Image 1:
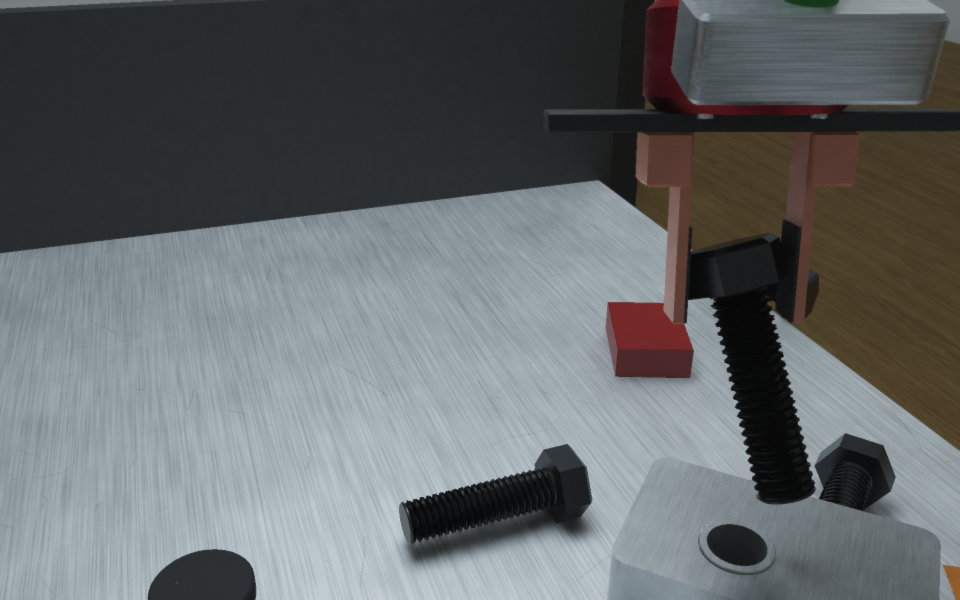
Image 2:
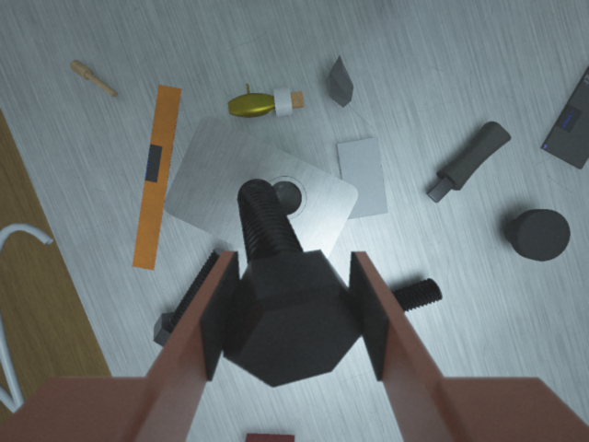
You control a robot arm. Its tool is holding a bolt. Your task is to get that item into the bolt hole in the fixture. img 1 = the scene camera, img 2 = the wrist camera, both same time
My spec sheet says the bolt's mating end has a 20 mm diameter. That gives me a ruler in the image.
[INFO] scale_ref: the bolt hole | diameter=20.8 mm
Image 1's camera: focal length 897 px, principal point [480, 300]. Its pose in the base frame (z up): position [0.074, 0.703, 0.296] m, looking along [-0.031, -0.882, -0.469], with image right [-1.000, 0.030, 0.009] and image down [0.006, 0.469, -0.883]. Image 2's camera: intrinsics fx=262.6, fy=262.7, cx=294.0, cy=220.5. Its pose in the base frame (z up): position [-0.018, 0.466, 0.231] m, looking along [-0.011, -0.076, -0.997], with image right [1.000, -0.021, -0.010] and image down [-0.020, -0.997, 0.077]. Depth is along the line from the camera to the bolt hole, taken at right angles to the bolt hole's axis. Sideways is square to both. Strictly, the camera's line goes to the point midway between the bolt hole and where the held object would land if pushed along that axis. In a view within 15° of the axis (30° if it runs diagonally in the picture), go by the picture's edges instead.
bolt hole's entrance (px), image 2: [284, 198]
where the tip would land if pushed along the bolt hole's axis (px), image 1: [775, 546]

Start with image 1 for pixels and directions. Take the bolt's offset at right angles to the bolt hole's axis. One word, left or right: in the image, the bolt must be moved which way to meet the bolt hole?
left

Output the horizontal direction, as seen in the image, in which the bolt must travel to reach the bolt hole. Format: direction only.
left
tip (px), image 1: [786, 494]
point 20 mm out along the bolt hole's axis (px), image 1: [745, 500]
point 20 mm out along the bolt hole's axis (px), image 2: [282, 197]

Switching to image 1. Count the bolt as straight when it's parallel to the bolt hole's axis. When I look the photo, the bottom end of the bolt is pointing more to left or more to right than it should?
right

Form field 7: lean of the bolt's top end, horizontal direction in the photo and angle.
Left, 23°

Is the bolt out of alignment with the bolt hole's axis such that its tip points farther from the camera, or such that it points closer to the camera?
closer
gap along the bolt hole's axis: 23.2 mm
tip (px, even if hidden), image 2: [256, 196]
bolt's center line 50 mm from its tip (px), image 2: [273, 252]
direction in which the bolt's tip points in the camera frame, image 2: [-0.24, -0.48, 0.84]
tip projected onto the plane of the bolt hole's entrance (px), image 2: [262, 196]
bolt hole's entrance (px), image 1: [736, 544]

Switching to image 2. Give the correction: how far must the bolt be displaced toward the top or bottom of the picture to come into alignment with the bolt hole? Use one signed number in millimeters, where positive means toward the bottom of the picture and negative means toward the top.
+0.8 mm

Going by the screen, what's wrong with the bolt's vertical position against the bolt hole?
It's high
